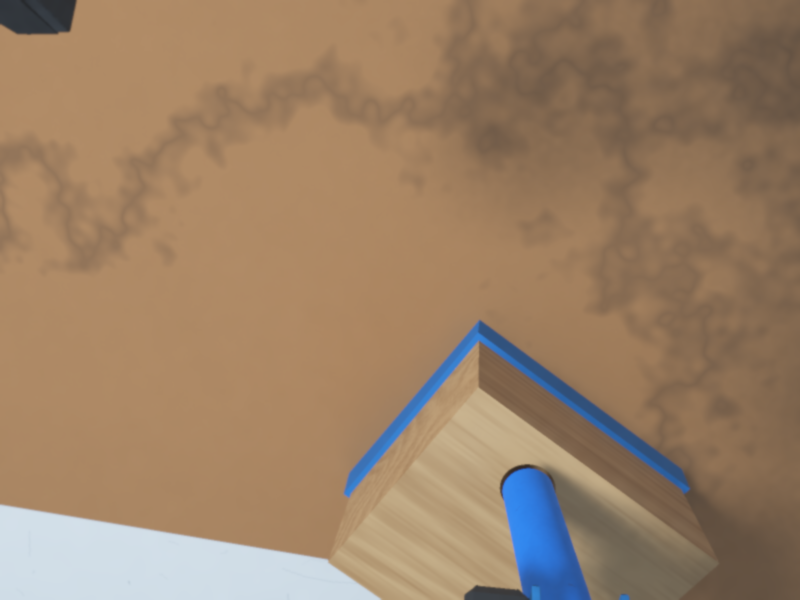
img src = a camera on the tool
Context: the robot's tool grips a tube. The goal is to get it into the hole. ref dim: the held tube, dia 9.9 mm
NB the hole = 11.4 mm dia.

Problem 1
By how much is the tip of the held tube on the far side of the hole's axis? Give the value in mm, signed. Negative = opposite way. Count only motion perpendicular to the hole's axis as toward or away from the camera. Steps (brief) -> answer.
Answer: Tip at (527, 491), hole at (527, 488)
Gap along the axis ≈ 5.9 mm
Pushed straight in, it lands at (526, 475)
Its miss has a component of 13.6 px towards the camera
Scale that way ≈ 4.33 px/mm
Offset = 13.6 / 4.33 = 3.1 mm
Answer: -3.1
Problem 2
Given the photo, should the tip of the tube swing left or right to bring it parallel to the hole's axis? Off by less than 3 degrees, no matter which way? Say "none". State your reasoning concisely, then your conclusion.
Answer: Tip at (527, 491)
20 mm back along its center line: (545, 557)
If it were straight, that would be at (535, 557)
The difference has a component of 10.1 px right
At about 6.07 px/mm, that's 10.1 / 6.07 = 1.7 mm
Its tail end leans asin(1.7 / 20) = 5° that way, so its tip points left
Answer: Right
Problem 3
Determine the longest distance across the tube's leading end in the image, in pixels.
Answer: 51 px
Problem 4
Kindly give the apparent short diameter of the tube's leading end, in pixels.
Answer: 44 px
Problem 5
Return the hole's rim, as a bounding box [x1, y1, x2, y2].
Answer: [499, 464, 555, 512]
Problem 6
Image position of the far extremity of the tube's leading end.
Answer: (530, 512)
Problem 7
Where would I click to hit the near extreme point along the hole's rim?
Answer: (524, 464)
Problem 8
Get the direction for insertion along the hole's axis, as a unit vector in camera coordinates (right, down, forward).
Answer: [0.12, -0.28, 0.95]
